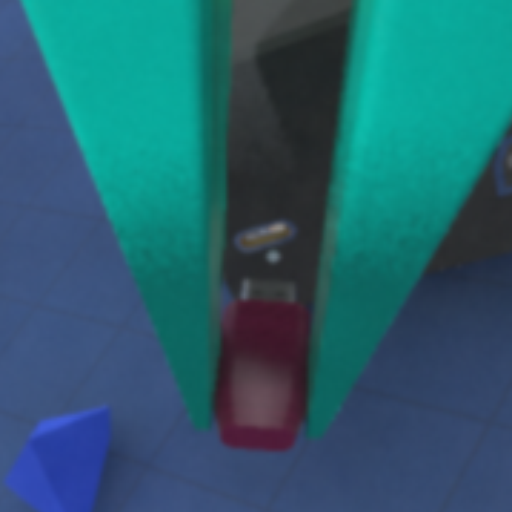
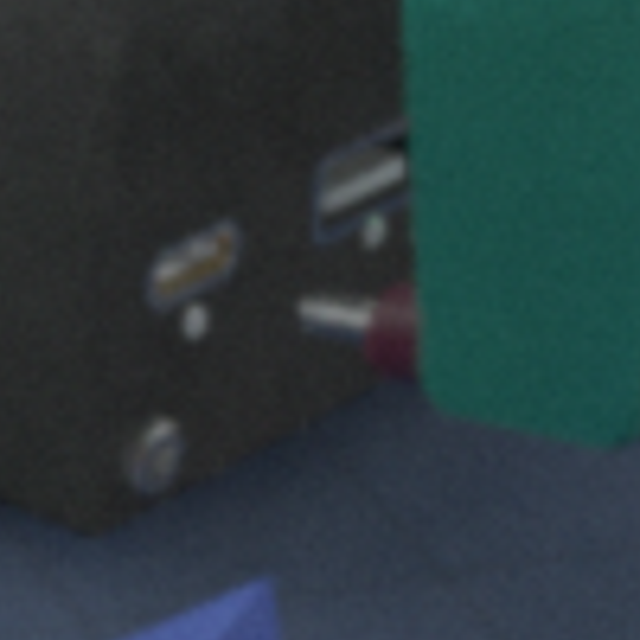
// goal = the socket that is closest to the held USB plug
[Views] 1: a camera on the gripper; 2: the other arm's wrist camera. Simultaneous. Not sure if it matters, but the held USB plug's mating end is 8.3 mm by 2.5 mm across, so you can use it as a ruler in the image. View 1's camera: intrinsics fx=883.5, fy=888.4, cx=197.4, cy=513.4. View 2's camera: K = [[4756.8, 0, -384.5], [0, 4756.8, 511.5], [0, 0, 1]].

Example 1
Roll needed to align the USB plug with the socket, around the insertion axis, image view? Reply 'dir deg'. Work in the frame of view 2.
ccw 22

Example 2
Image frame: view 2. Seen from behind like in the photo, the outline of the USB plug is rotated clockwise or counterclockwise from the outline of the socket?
clockwise

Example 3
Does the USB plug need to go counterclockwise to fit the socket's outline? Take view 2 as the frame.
Yes

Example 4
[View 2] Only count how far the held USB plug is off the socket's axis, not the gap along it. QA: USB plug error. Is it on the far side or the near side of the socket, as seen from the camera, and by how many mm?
Far side, 0.8 mm

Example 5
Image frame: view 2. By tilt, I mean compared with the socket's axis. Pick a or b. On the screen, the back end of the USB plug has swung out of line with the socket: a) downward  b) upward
b
